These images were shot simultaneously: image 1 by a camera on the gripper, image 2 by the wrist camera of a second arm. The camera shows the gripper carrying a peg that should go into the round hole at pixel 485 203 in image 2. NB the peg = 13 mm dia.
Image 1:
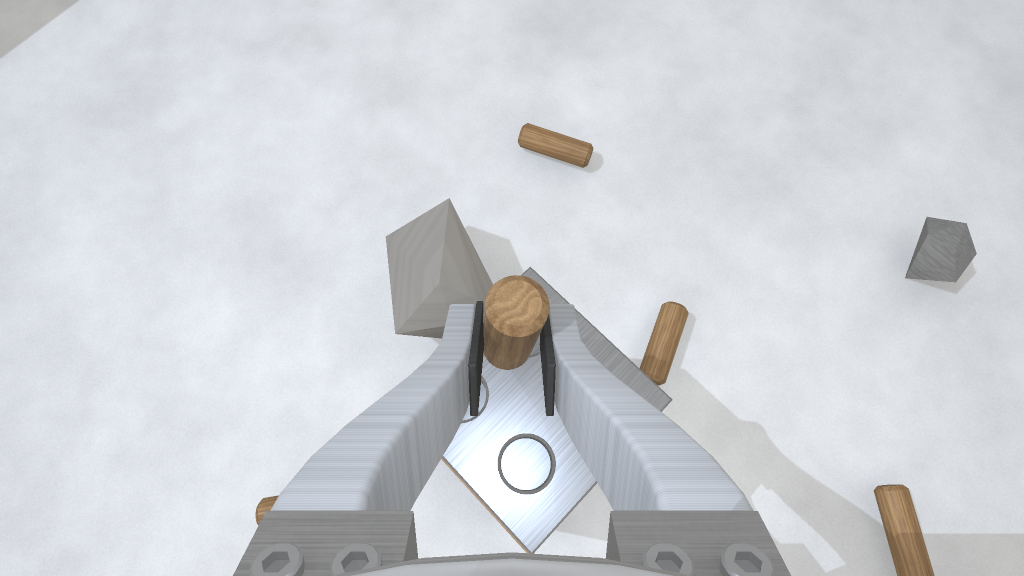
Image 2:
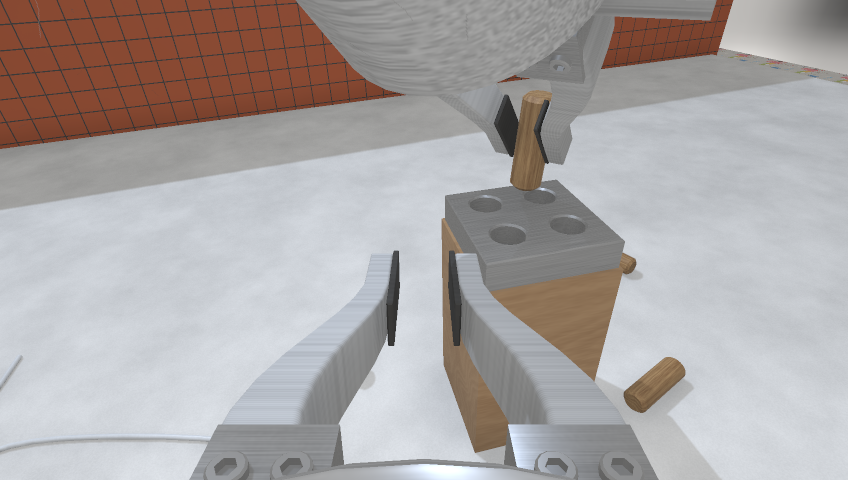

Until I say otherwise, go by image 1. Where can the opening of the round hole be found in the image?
[460, 394]

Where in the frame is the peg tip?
[506, 346]

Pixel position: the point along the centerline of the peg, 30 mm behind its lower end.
[514, 315]

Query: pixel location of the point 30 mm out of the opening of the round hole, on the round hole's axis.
[448, 376]

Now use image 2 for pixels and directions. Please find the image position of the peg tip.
[524, 185]

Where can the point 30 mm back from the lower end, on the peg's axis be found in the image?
[536, 116]

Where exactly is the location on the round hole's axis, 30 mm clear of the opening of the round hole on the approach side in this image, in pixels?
[489, 135]

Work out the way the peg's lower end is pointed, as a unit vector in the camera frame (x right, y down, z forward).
[-0.03, 0.82, 0.57]

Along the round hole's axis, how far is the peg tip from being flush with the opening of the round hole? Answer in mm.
6.0 mm

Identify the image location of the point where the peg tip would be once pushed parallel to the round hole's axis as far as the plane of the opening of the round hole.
[523, 198]

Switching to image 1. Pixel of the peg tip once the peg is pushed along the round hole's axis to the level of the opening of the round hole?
[506, 351]

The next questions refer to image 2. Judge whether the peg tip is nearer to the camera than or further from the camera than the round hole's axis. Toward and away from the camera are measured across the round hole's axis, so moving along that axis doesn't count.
further

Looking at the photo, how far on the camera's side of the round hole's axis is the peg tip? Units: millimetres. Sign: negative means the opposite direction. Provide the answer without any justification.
-6.5

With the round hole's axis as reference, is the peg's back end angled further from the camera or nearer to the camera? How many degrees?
nearer, 1°

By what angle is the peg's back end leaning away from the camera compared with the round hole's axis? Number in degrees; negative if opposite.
-1

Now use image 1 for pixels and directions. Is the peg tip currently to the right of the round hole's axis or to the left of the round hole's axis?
right

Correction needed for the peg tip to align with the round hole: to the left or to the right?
left

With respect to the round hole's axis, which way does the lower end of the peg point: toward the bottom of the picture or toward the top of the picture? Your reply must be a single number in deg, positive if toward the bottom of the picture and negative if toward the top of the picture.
1
